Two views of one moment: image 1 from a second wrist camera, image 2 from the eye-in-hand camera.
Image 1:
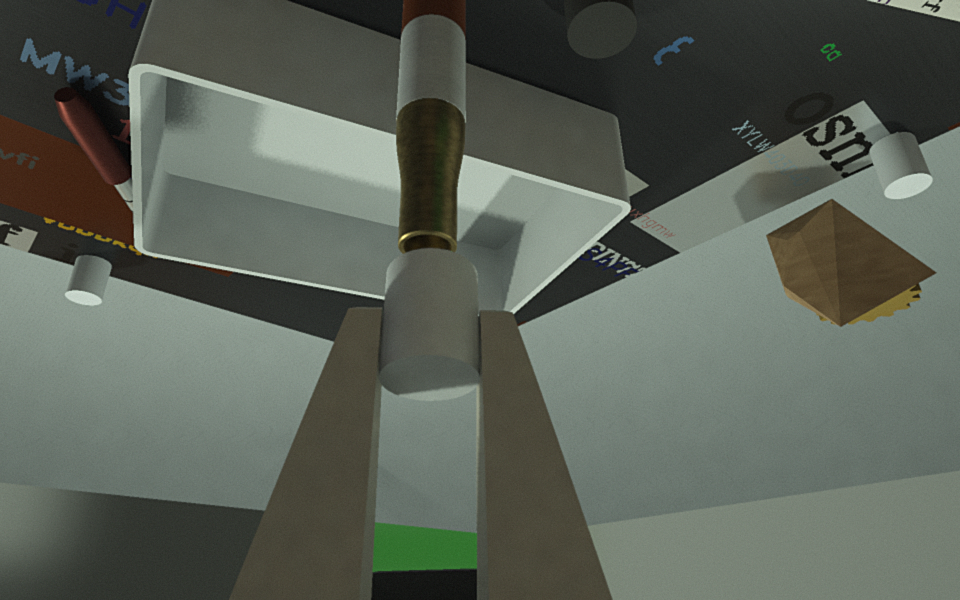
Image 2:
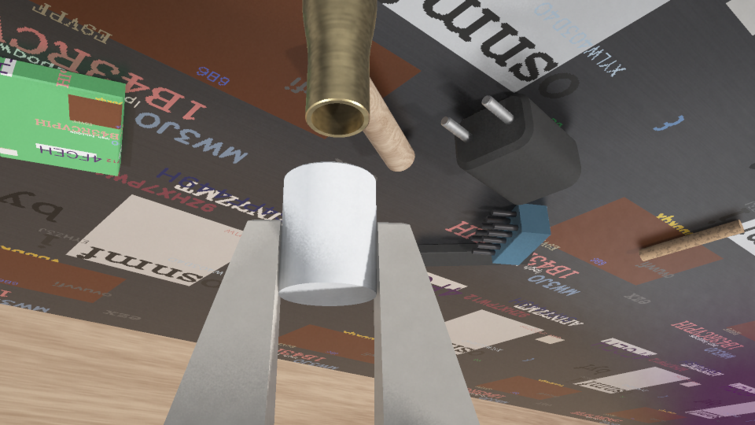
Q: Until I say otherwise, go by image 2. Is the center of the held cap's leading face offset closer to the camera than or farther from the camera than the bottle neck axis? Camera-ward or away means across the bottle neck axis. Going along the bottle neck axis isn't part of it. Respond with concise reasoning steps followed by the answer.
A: Image 2: leading end at (330, 180), bottle neck at (337, 119)
Image 1: leading end at (432, 275), bottle neck at (427, 247)
Let g be the gap along the axis, d the offset away from image 2's camera, and s the offset to the right in image 2
s ≈ -1.0 mm
In image 2 it looks 9.9 mm out along the axis: 0.81 g + 0.59 d = 9.9
In image 1 it looks 4.5 mm out along the axis: 0.85 g - 0.53 d + 0.01 s = 4.5
Solving: g = 8.5 mm, d = 5.1 mm
Answer: farther
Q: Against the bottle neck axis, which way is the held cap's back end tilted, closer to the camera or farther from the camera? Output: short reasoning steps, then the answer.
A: If it were straight, the held cap would be seen about 59° from end-on
It's seen about 66° from end-on
Its back end leans 66 - 59 = 7° farther from the camera, so its leading end points closer to the camera
Answer: farther
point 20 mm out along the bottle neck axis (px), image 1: (424, 351)
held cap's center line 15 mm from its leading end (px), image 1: (430, 355)
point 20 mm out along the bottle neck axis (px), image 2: (335, 229)
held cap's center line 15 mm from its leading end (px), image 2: (328, 269)
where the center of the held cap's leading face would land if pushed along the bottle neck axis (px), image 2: (331, 137)
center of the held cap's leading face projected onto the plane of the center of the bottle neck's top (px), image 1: (433, 231)
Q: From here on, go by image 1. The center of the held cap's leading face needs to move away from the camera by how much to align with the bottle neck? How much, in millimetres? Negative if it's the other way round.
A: 5.2
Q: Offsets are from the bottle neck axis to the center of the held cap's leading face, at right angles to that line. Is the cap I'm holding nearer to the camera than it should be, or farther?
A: It's nearer than it should be.
